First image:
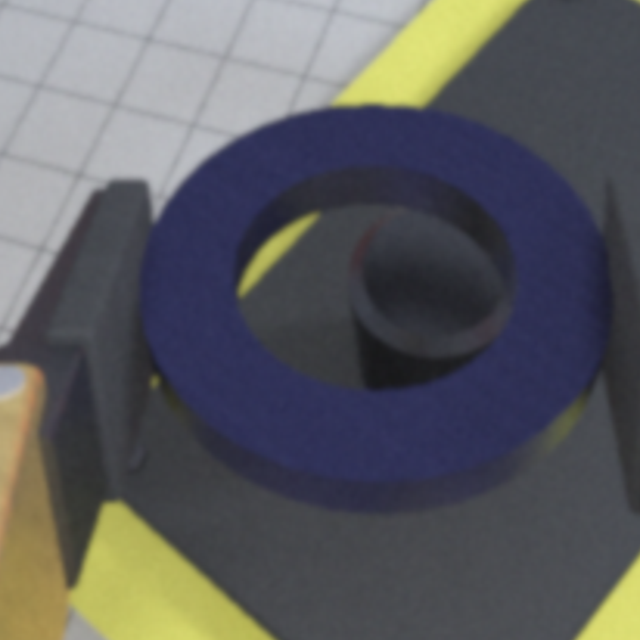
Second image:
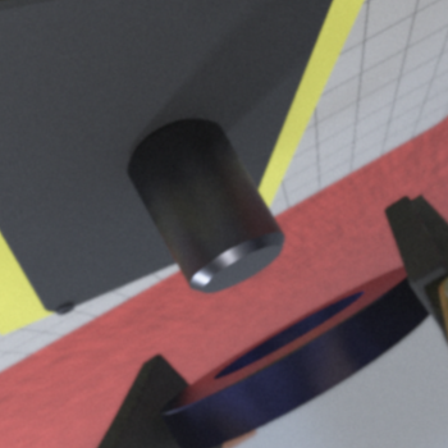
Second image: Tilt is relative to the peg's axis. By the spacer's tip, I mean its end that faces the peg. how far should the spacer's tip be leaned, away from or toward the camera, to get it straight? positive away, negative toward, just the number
+11°
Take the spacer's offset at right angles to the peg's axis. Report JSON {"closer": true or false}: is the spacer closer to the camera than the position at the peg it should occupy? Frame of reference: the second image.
{"closer": true}
